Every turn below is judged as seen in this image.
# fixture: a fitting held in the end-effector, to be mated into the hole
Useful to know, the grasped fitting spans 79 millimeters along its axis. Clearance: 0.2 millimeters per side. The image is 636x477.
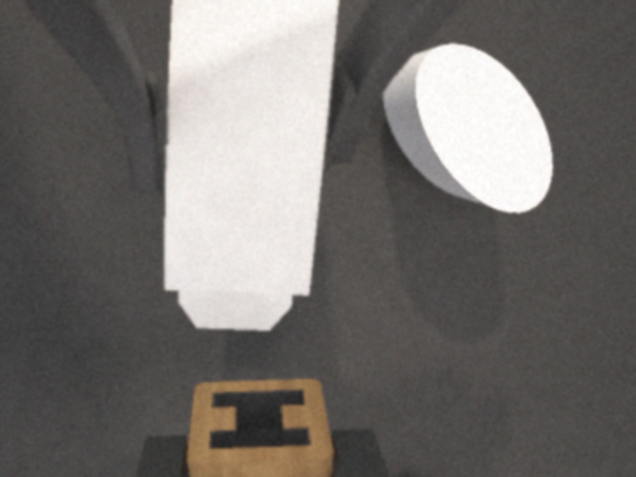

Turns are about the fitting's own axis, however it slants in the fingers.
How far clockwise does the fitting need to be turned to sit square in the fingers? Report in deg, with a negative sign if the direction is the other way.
-12.0
